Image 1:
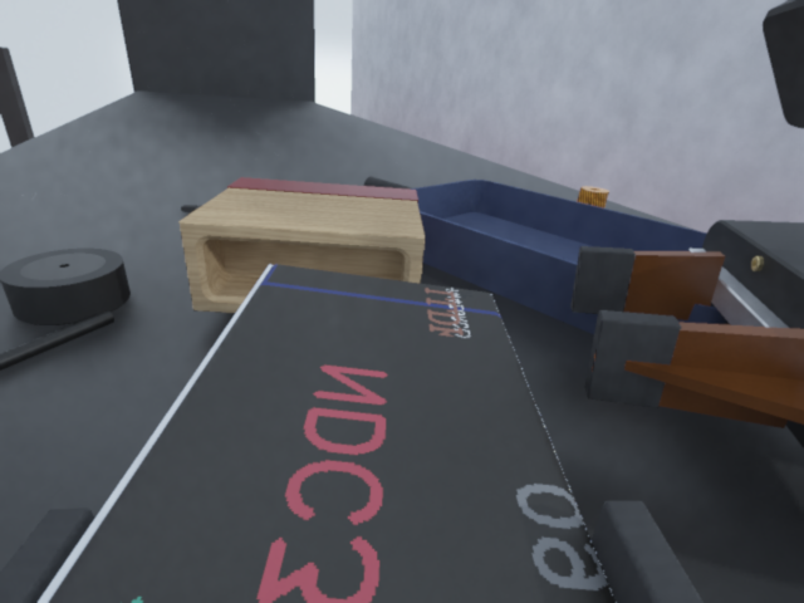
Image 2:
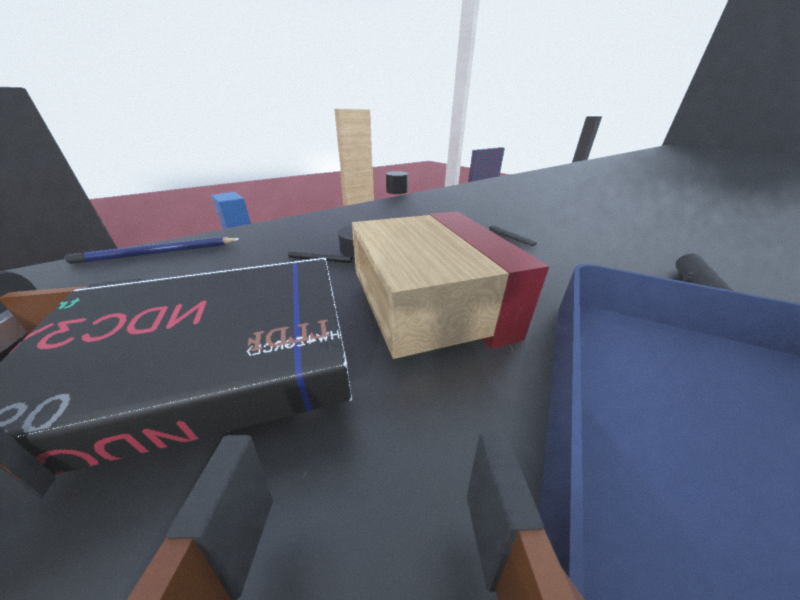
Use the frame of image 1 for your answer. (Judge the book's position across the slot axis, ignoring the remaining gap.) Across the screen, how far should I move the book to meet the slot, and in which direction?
28.8 mm to the left
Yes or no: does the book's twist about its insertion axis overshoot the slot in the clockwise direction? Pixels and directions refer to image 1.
Yes
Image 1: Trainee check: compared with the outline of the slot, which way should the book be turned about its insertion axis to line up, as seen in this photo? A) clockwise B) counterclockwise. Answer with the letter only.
B
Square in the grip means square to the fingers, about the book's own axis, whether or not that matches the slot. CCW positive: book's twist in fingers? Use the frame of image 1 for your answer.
-7.7°
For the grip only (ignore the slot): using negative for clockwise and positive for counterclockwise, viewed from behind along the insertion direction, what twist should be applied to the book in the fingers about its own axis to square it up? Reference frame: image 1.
7.7°
